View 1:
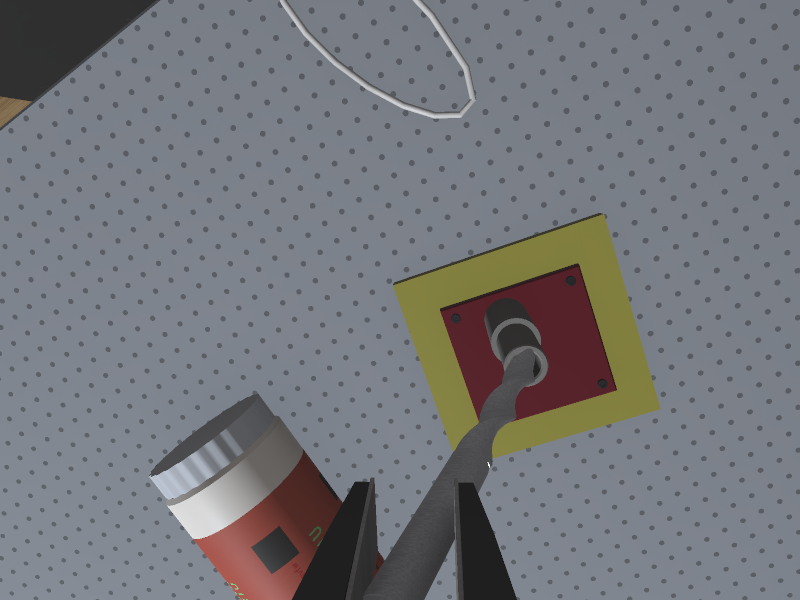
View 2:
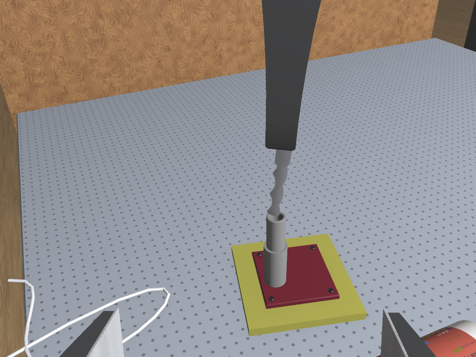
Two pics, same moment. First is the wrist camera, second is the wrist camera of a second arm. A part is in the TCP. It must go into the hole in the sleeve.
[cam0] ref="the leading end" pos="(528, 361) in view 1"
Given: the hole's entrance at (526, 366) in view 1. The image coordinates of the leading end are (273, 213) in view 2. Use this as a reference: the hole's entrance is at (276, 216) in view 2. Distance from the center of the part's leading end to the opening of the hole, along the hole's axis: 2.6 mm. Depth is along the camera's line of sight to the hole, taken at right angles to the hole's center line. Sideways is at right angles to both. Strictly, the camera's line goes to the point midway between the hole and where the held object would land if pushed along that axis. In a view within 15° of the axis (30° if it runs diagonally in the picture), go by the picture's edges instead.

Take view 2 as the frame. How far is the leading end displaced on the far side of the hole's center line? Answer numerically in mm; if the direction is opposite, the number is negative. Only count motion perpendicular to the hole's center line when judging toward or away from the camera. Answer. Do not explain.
0.4

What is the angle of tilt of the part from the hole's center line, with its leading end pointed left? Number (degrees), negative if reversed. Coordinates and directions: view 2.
4.9

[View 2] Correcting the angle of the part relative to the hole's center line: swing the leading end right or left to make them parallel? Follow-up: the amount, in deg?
Right, 4.9°

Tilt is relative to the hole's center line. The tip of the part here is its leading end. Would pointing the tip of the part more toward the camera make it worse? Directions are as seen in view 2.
No
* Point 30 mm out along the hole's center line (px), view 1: (540, 398)
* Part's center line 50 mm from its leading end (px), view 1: (484, 438)
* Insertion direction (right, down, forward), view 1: [0.07, -0.21, 0.98]
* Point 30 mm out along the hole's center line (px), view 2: (276, 183)
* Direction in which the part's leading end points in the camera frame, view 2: [-0.03, 0.58, 0.81]
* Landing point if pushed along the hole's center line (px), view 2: (273, 215)
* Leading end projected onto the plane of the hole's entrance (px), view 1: (526, 359)

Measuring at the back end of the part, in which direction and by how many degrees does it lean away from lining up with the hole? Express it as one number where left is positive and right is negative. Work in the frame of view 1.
+21.2°

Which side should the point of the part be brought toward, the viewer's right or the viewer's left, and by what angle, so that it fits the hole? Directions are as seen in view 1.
The viewer's left, 21.2°
